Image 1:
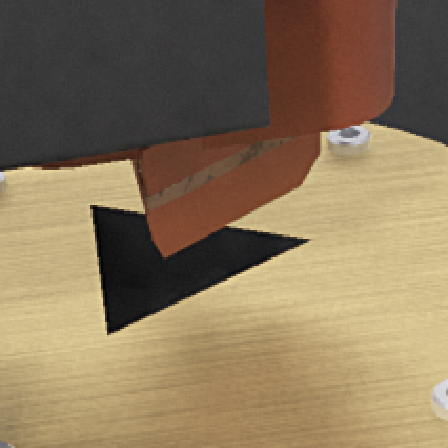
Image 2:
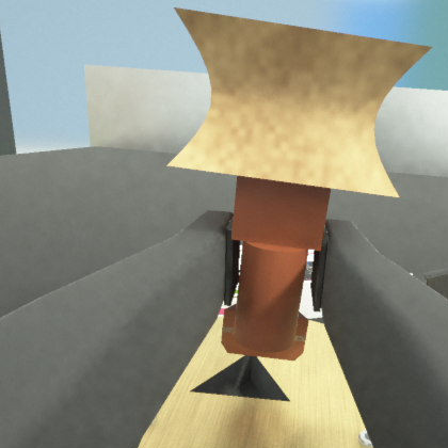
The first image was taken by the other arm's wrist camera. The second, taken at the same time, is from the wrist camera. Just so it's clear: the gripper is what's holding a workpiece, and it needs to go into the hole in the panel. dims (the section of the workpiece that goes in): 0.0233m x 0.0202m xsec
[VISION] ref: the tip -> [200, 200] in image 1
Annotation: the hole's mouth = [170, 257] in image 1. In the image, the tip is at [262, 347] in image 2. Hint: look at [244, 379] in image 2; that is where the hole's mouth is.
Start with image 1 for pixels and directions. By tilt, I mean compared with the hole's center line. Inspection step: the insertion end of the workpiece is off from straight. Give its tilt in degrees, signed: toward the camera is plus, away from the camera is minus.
-3°
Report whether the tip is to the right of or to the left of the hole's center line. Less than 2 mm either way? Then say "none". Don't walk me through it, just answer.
Right
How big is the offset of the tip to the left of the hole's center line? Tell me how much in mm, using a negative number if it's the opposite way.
-4
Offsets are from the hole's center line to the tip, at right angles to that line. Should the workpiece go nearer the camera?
No
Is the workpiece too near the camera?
Yes
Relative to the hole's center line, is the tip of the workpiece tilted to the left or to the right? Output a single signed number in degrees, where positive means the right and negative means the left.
0
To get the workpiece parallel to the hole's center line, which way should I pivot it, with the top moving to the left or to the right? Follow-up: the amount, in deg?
0°
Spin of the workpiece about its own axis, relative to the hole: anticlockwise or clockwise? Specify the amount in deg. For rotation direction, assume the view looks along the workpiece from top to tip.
3° anticlockwise
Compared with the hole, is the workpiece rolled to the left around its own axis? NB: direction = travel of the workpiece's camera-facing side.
No
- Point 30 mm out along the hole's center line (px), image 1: [143, 5]
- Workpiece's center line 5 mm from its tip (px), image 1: [197, 161]
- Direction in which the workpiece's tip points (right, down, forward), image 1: [0.03, 0.73, 0.69]
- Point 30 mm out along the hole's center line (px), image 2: [248, 286]
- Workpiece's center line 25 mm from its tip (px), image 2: [272, 269]
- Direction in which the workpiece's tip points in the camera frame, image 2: [-0.13, 0.94, 0.33]
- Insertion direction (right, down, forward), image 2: [-0.08, 0.94, 0.32]
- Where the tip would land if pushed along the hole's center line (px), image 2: [260, 373]
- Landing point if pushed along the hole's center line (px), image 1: [207, 273]
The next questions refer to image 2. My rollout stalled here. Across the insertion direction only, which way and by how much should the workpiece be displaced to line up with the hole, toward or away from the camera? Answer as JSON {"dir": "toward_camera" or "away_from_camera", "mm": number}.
{"dir": "toward_camera", "mm": 3}
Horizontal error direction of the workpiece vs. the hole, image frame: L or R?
R
